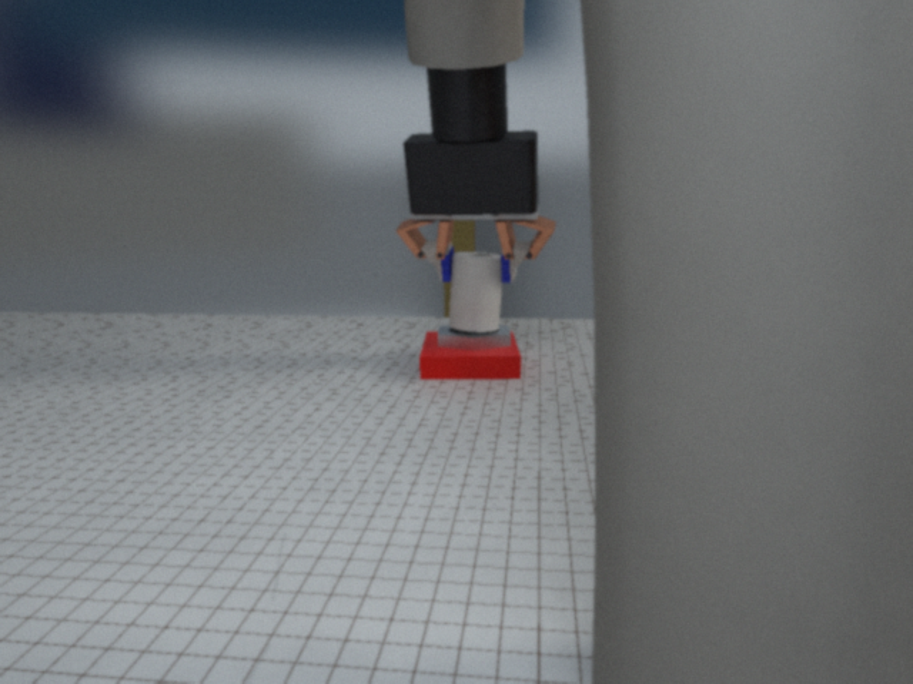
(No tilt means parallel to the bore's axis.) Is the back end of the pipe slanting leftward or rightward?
It slants rightward.
